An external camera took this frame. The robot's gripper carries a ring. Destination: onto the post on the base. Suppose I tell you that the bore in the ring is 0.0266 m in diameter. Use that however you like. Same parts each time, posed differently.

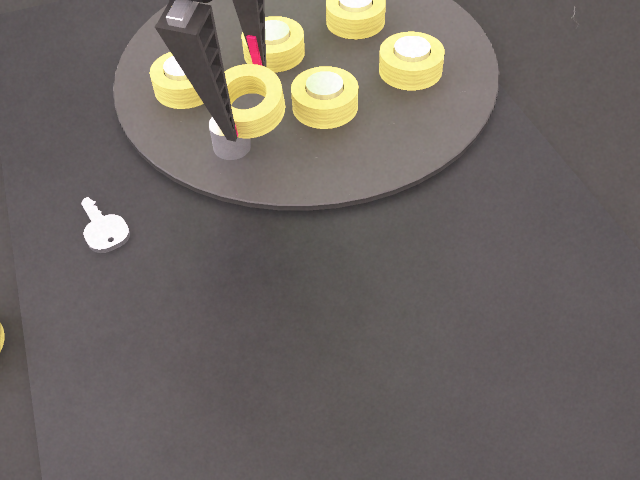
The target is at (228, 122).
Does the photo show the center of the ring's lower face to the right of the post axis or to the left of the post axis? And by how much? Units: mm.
15.2 mm right

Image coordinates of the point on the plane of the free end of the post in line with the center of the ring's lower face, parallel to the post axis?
(250, 115)

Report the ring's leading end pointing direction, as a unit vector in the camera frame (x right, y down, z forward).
[0.09, 0.46, 0.88]

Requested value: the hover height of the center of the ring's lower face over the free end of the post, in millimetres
4.8

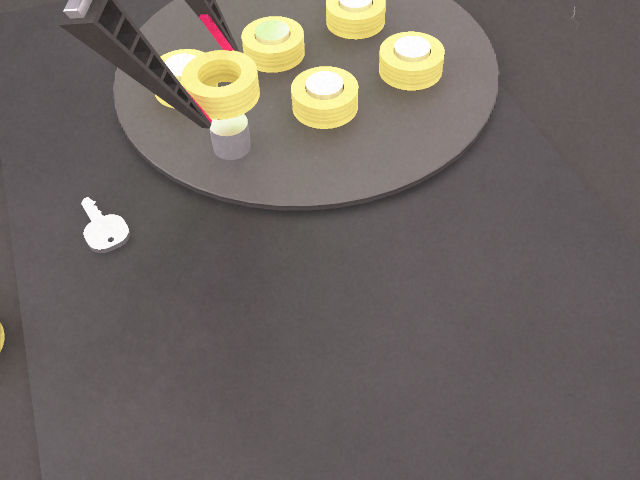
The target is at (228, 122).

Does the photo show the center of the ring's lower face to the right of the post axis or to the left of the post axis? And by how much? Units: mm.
0.3 mm left

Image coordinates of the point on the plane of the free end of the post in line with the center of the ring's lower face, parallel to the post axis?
(227, 122)

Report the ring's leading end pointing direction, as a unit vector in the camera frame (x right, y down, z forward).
[0.04, 0.63, 0.77]

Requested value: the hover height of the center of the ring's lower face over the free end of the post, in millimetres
22.1

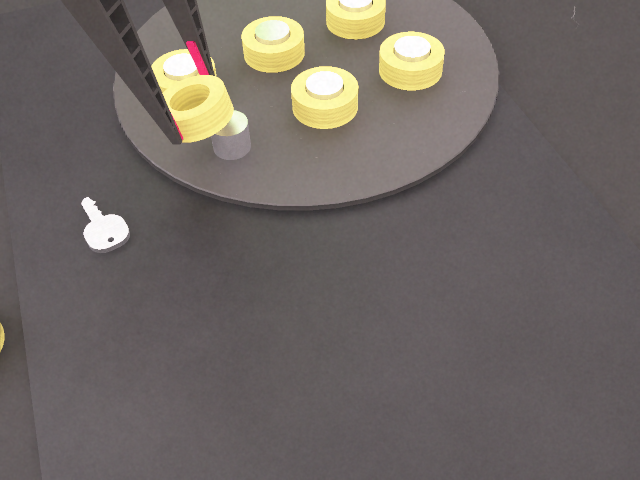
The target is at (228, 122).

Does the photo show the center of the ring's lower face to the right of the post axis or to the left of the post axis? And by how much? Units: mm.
17.4 mm left

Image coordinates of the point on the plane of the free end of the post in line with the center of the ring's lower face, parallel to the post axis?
(201, 125)

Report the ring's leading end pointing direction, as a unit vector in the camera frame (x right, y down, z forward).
[0.25, 0.66, 0.71]

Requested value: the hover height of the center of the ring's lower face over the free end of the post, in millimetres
5.5

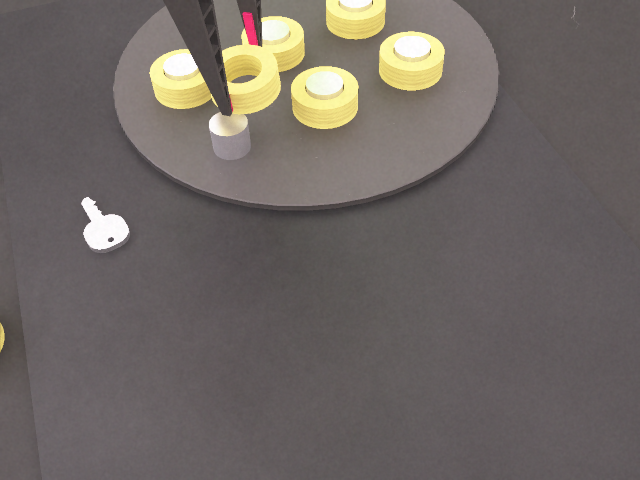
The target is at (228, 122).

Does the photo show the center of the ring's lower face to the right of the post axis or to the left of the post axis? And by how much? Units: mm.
14.5 mm right

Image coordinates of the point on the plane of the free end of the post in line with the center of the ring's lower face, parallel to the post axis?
(247, 102)

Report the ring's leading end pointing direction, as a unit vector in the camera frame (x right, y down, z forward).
[0.09, 0.57, 0.82]

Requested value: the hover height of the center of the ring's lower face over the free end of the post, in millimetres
11.2

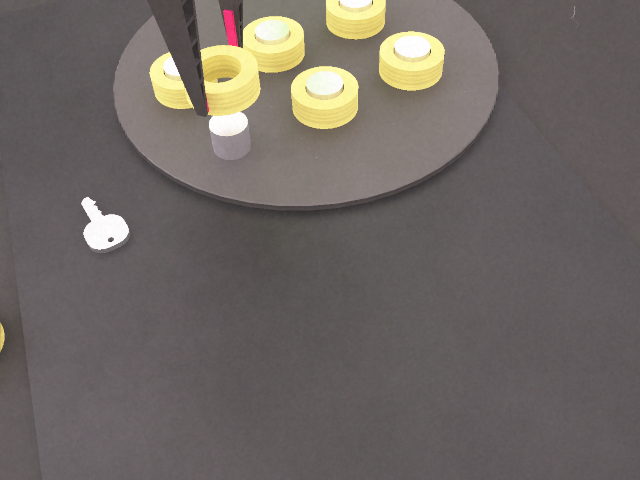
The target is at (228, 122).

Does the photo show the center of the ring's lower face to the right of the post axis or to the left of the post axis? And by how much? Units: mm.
0.3 mm right

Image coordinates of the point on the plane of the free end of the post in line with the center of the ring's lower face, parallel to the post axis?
(228, 122)

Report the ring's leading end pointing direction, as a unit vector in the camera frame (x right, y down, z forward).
[0.04, 0.62, 0.78]

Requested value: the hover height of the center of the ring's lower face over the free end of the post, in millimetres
25.7

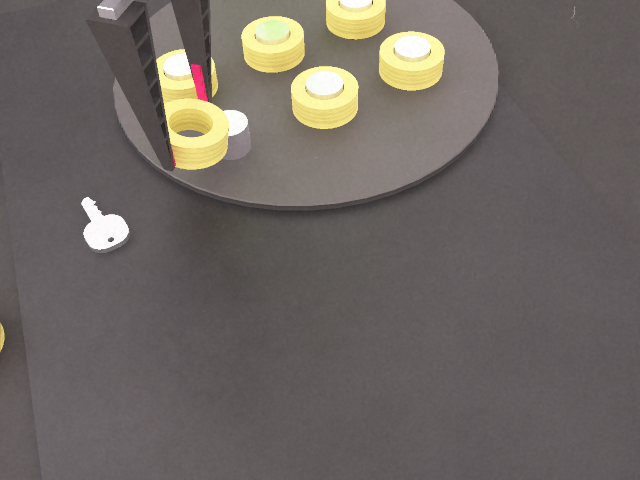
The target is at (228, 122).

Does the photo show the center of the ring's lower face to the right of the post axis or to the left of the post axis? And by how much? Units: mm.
25.8 mm left

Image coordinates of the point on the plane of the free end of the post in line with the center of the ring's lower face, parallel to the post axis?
(191, 149)

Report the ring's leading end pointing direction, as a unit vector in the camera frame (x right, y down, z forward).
[-0.14, 0.65, 0.75]

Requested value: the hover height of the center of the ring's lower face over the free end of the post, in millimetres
4.2

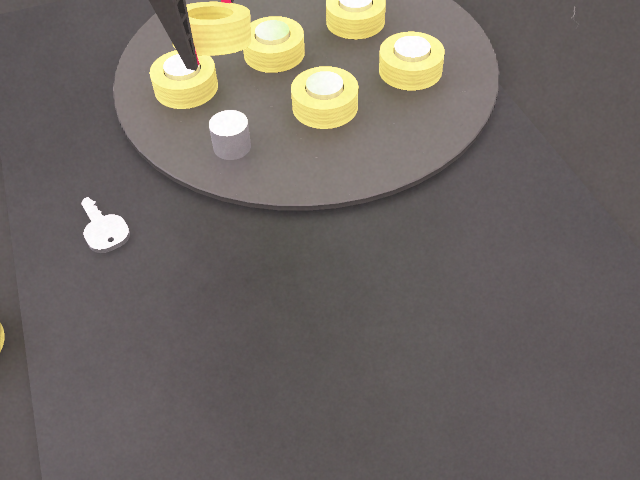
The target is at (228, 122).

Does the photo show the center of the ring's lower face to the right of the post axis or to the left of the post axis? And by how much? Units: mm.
1.5 mm left

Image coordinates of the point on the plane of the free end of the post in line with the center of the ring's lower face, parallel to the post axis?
(225, 120)

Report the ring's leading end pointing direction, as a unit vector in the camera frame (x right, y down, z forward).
[-0.01, 0.83, 0.55]

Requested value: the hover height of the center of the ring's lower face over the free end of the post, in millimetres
59.5

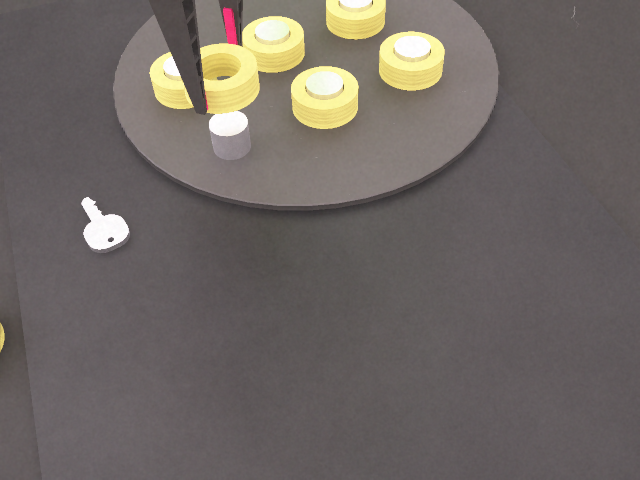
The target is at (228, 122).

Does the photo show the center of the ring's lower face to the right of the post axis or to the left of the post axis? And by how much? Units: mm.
0.0 mm

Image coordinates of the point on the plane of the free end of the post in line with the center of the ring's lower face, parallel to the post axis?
(228, 122)

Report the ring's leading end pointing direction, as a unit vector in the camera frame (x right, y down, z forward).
[0.04, 0.63, 0.77]

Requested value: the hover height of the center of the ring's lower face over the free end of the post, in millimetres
27.1
